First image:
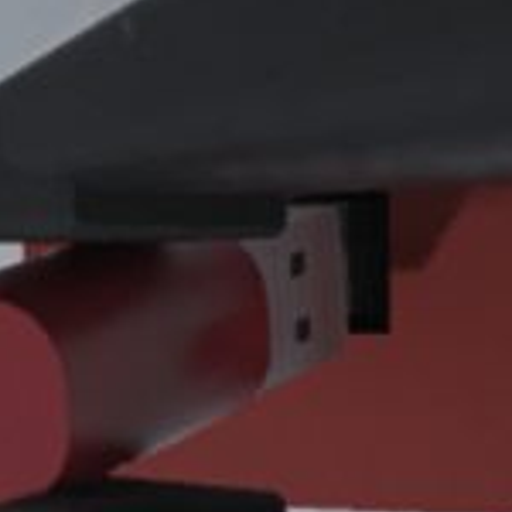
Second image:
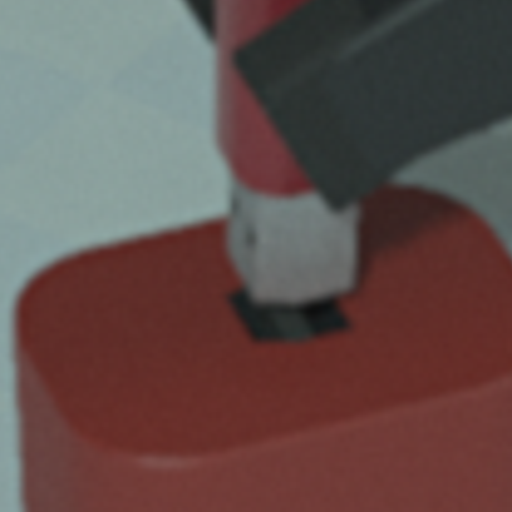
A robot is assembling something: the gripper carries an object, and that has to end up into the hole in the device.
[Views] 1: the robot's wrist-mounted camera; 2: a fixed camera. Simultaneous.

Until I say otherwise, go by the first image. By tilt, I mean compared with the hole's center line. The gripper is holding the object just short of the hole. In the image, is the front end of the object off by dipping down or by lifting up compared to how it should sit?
up
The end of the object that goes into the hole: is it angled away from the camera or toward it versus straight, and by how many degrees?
Toward the camera, 2°
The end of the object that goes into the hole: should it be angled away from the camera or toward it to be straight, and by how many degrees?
Away from the camera, 2°
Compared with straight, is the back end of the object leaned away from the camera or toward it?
Away from the camera
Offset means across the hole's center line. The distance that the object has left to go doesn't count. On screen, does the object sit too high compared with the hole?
No
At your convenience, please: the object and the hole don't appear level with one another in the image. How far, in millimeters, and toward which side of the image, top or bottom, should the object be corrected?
Toward the top, 0.9 mm
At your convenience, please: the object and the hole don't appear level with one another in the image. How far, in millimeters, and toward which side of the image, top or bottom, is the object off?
Toward the bottom, 0.9 mm
